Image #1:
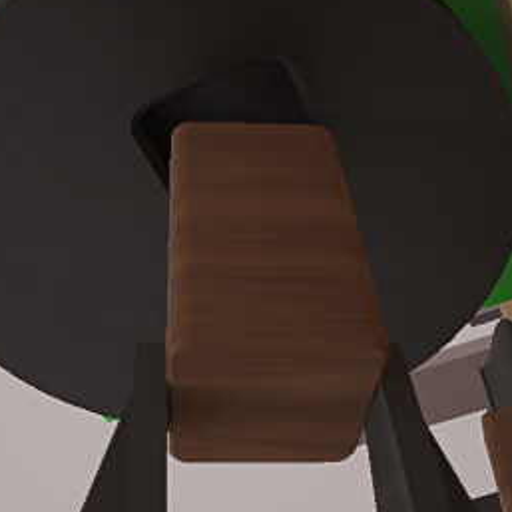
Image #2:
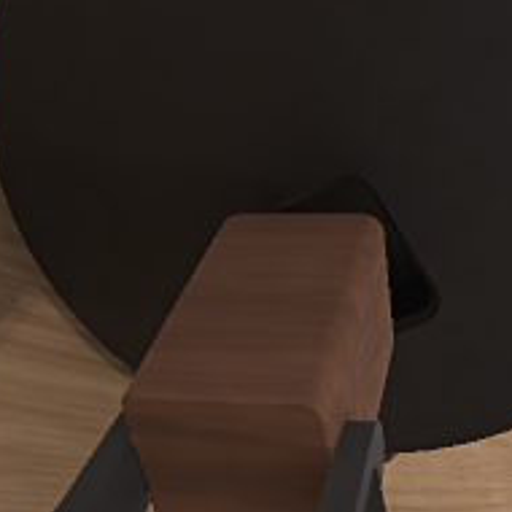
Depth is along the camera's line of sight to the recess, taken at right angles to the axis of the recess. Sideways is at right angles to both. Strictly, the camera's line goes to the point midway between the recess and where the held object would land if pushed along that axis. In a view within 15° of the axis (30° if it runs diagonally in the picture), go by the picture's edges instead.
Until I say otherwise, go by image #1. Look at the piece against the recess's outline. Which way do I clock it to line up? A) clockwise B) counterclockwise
B
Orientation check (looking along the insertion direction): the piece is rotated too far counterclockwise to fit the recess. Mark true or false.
False
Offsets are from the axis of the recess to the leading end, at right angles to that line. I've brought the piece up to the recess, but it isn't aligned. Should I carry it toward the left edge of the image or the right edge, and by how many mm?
The left edge, 1.1 mm
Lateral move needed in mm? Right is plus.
-1.1 mm
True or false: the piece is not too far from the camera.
False
